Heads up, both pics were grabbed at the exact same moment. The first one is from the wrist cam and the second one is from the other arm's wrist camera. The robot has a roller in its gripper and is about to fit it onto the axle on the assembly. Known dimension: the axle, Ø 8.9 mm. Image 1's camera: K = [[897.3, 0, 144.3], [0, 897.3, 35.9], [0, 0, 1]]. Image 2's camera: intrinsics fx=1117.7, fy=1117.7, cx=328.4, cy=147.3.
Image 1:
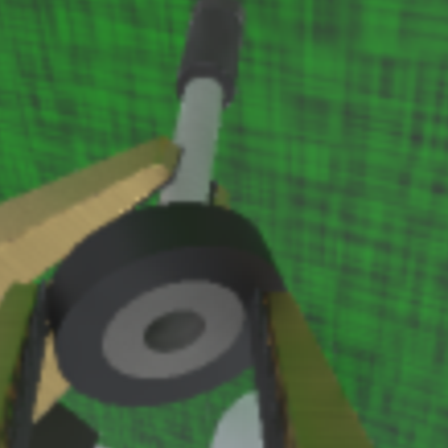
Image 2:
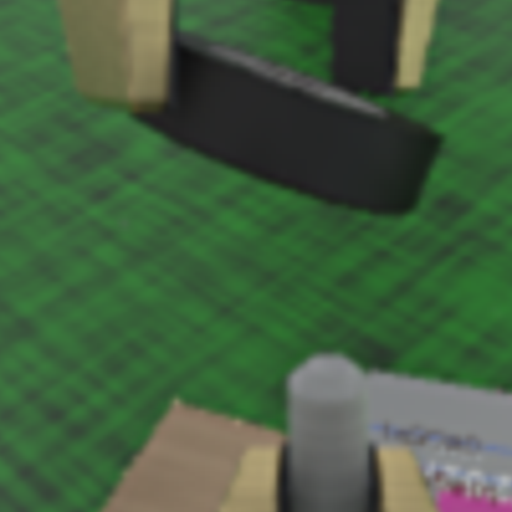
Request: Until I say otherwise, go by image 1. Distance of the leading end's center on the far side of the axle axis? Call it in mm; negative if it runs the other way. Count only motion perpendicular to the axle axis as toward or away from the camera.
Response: -10

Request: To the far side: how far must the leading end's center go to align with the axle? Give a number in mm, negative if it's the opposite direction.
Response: 10

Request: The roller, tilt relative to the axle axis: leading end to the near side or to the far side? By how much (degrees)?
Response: Near side, 5 degrees

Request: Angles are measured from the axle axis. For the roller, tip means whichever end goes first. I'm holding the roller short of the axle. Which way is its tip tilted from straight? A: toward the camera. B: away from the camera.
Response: A

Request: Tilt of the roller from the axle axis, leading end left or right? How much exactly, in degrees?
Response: Left, 23 degrees

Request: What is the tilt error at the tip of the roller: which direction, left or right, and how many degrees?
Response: Left, 23°
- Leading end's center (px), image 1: (158, 281)
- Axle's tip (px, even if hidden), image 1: (176, 239)
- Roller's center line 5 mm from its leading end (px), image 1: (167, 308)
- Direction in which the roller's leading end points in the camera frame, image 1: [-0.23, -0.55, 0.80]
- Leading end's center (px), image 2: (267, 157)
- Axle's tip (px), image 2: (328, 365)
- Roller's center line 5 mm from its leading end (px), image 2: (283, 116)
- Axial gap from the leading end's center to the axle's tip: 22 mm
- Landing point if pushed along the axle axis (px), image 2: (270, 336)
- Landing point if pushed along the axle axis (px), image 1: (176, 195)
